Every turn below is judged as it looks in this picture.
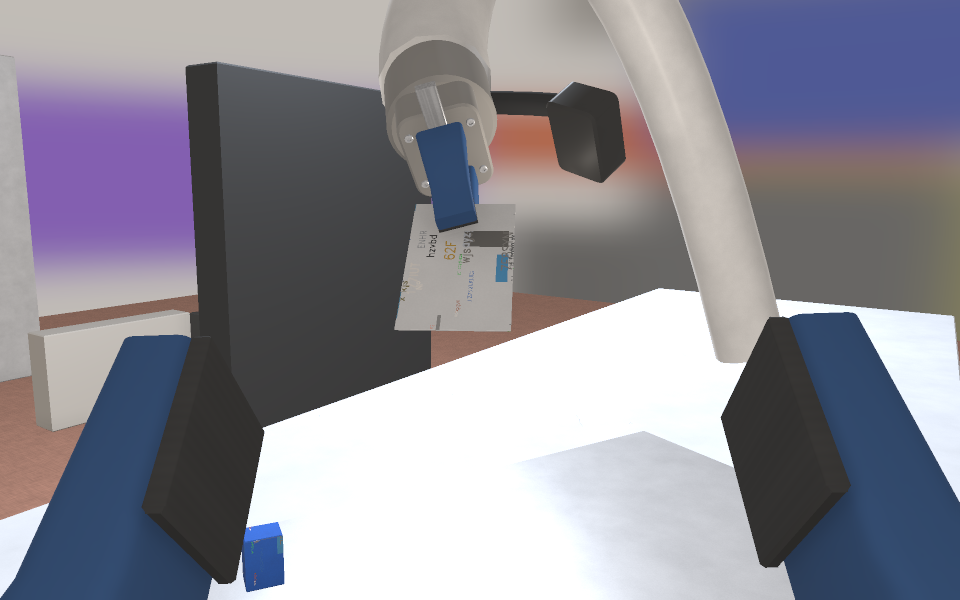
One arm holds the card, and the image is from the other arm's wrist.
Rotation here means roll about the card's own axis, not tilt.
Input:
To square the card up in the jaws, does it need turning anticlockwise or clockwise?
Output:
anticlockwise
